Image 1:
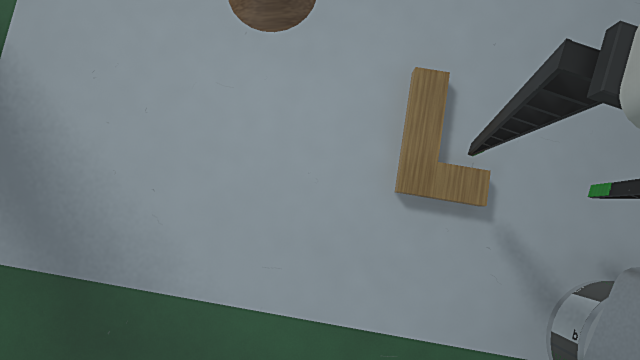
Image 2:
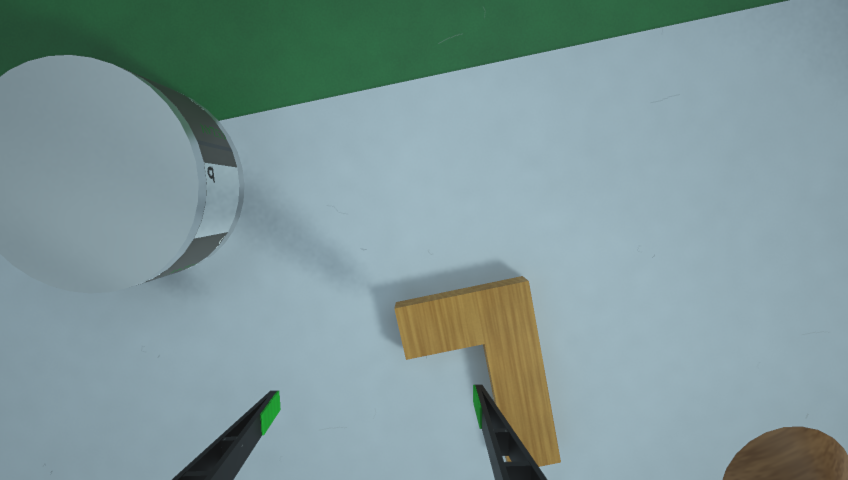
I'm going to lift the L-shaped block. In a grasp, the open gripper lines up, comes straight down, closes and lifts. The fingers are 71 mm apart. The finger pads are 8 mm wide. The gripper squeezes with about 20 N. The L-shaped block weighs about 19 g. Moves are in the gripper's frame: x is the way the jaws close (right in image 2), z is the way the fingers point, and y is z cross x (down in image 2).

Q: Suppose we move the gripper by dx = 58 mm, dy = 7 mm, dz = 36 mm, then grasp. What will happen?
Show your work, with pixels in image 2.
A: Open fingertips: [433, 367] and [584, 362]
Their height above the table: 7 mm
Way in: clear.
The fingers overlap it by 3 mm from their tips.
Width at the pads: 25 mm
Once gripped, the pads press on it about 10° from head-on.
Weight: about 19 g
Center of mass: [494, 359], 10 mm horizontally from the middle of where it's gripped
The pads can hold that.
Answer: It's held firmly, and lifts cleanly.
